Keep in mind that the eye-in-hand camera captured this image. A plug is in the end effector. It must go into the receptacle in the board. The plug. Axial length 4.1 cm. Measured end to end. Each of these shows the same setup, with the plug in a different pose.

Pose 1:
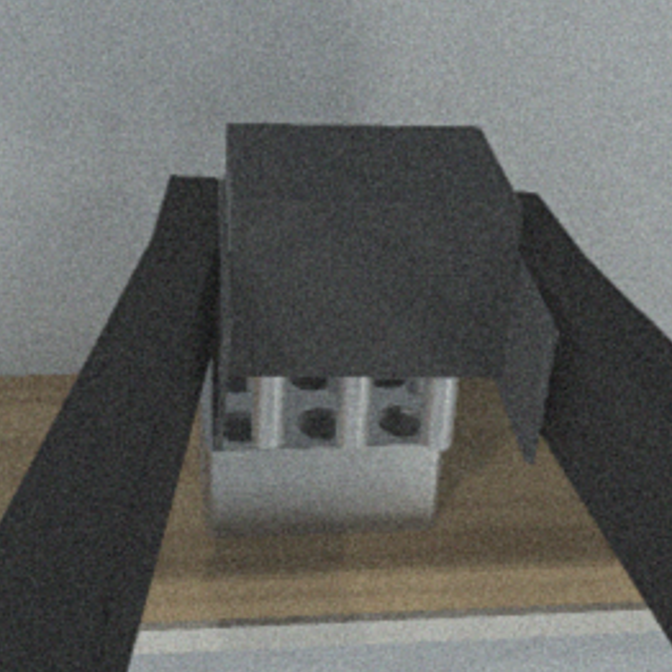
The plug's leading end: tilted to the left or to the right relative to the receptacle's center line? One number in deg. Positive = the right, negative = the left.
-0.5
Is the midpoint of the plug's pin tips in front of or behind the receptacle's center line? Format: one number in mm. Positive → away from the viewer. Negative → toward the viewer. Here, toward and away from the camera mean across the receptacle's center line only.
-6.8
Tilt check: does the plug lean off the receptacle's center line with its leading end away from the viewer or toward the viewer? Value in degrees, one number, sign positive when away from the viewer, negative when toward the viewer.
0.0
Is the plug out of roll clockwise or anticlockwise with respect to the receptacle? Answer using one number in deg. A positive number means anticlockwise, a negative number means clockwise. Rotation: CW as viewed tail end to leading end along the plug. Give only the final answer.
-2.9
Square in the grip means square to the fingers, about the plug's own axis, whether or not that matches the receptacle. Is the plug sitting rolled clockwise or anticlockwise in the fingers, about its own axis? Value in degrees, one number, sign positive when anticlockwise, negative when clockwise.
0.0
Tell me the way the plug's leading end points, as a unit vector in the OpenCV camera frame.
[-0.02, 0.94, 0.35]

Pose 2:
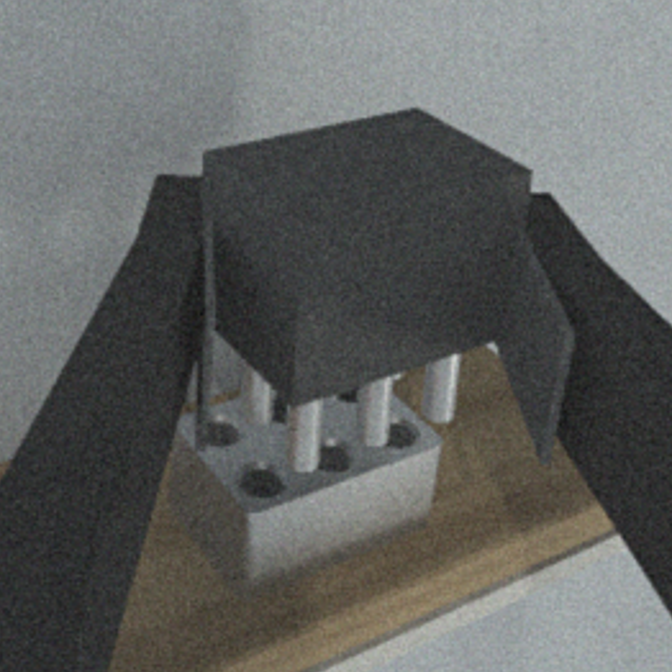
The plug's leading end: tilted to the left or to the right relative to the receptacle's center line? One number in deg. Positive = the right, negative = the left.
+2.2
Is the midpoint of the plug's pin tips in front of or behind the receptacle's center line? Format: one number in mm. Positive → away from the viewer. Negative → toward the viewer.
-2.3
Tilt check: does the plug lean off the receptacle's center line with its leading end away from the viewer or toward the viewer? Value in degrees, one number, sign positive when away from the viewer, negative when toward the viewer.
-1.2
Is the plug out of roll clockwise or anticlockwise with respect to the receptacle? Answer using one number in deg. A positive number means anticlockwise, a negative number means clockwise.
-0.9
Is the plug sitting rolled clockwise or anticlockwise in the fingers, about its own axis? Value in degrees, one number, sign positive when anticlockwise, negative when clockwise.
+28.5
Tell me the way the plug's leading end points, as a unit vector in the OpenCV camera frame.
[-0.03, 0.94, 0.35]

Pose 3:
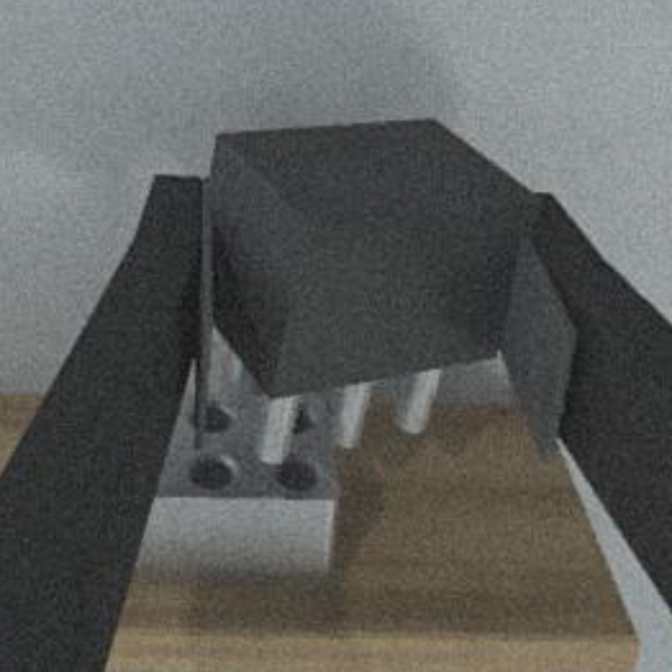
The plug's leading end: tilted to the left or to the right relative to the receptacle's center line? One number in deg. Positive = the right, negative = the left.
-6.9
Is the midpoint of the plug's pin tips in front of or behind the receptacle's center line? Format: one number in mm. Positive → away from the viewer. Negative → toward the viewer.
+5.6
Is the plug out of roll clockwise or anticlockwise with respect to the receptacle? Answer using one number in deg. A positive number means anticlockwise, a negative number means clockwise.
+25.3
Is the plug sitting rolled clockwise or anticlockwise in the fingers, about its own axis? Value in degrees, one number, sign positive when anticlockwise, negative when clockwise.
+25.3
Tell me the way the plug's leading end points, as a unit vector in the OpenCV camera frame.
[-0.16, 0.92, 0.37]

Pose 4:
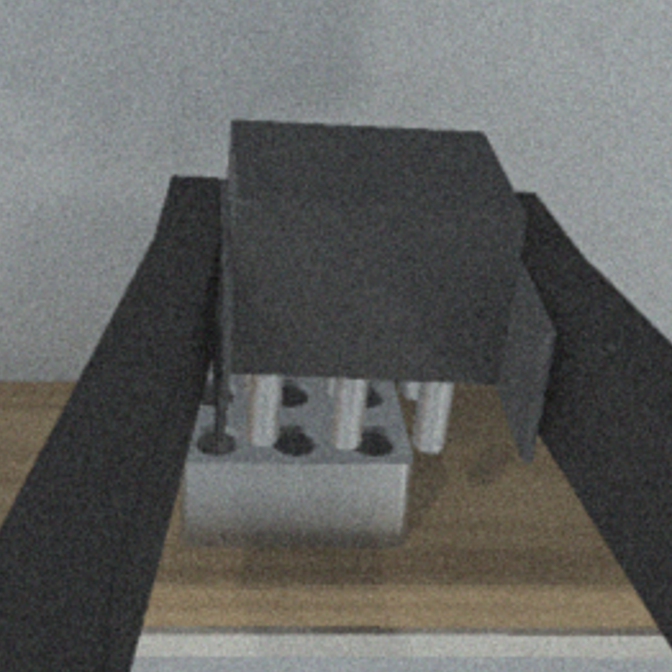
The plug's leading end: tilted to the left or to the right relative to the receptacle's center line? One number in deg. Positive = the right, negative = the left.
-2.4
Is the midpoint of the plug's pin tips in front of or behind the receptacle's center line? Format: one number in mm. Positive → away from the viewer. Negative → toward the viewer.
-9.7
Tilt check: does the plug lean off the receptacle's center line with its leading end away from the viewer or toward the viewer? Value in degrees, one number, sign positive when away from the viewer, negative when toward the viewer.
+1.0
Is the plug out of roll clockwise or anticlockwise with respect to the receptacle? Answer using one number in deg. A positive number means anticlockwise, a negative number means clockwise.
0.0
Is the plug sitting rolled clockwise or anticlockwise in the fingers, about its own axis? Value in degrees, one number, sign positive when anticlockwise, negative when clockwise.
0.0
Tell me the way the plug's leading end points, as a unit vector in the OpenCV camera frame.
[-0.06, 0.93, 0.37]

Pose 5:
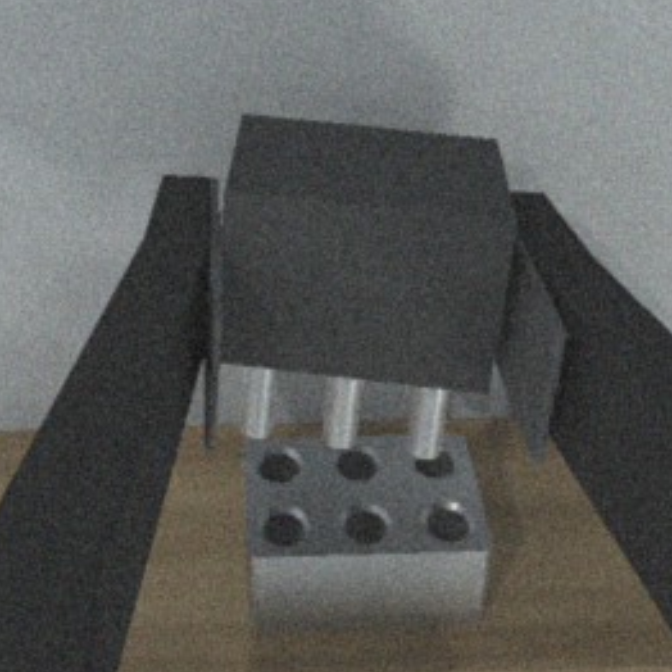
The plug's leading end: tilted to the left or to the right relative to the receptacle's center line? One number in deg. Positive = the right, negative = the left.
-4.2
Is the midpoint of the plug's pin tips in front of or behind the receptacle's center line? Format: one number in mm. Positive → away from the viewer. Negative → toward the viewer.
+2.7
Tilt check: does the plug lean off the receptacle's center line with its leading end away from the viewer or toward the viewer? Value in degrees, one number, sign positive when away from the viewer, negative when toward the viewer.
-6.2
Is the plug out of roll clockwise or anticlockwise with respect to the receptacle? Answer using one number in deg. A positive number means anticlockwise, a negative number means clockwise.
-7.2
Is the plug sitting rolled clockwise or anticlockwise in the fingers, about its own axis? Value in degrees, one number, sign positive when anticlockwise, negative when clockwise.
-7.2
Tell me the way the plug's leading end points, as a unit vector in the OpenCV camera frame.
[-0.06, 0.93, 0.37]
